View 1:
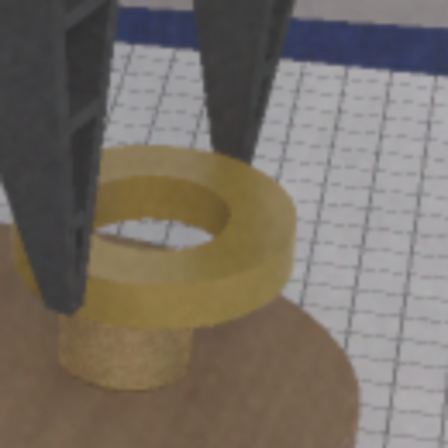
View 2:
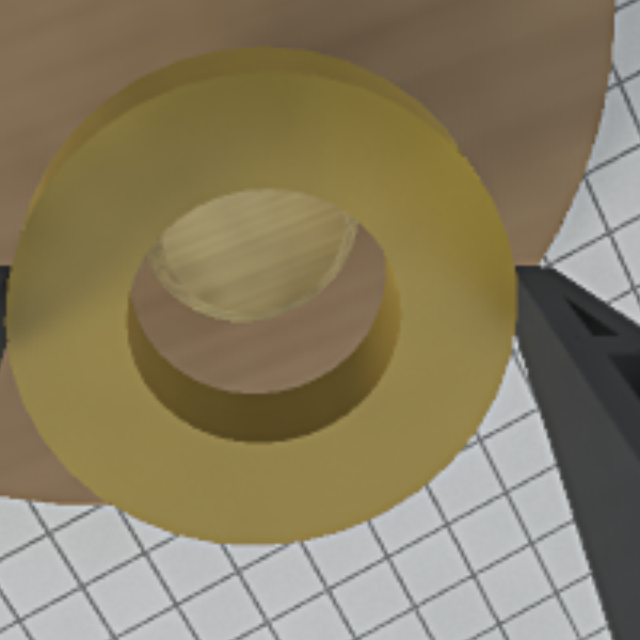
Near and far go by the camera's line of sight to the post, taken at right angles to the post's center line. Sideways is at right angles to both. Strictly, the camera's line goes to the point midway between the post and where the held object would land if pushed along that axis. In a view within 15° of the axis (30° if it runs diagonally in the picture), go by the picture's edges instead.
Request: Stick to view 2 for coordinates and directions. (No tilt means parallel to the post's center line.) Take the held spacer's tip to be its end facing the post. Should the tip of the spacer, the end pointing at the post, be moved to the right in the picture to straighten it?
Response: No
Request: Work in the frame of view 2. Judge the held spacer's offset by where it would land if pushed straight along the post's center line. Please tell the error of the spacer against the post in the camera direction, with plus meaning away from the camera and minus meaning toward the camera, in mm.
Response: +3.9 mm
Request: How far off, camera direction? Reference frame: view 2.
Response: 3.9 mm too far from the camera.
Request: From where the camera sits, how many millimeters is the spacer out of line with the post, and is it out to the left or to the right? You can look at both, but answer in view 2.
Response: 1.6 mm, to the left
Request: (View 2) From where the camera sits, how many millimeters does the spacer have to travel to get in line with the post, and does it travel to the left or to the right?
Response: 1.6 mm, to the right
